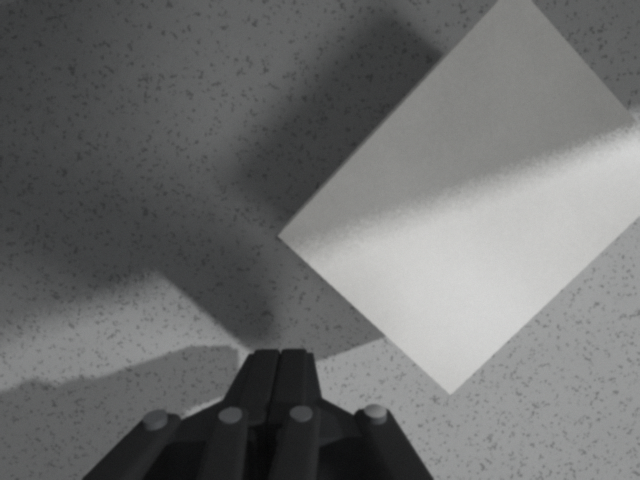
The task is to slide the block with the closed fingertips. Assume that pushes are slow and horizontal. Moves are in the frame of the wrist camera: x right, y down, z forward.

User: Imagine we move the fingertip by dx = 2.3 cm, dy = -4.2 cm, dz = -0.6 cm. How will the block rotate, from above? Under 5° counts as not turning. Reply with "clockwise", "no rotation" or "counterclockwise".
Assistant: clockwise
